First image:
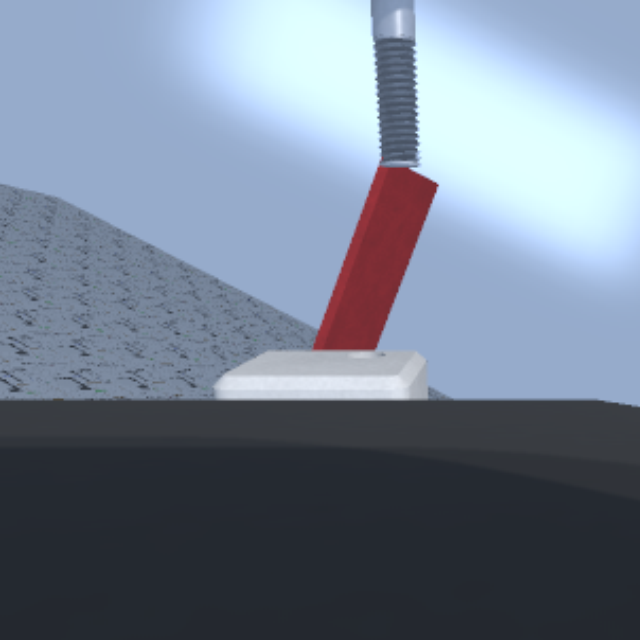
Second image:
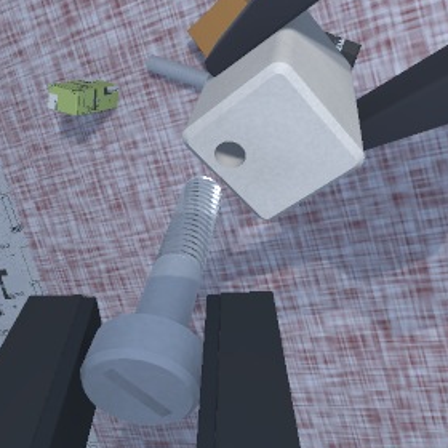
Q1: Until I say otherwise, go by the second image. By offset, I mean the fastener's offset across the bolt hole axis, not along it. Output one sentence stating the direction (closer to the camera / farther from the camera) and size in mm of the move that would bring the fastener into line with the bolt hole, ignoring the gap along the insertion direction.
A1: Move it 11 mm farther from the camera.
